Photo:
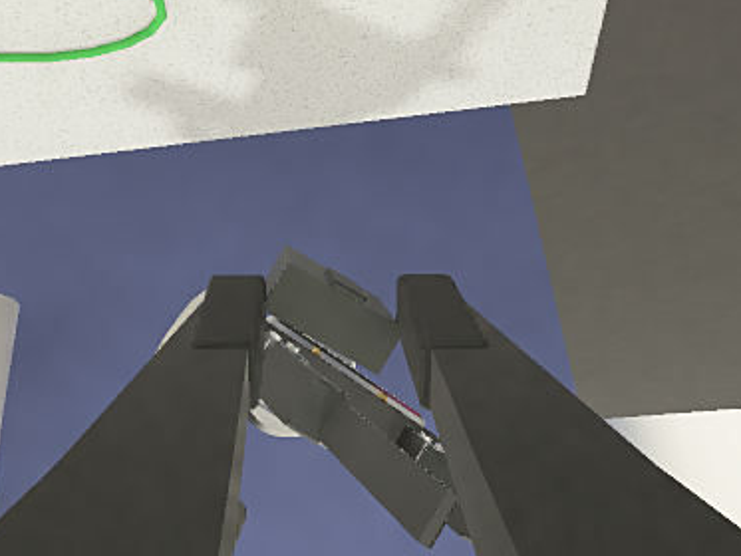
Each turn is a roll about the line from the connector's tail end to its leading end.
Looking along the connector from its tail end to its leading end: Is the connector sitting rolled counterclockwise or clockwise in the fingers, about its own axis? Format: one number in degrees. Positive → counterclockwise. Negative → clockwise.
-30
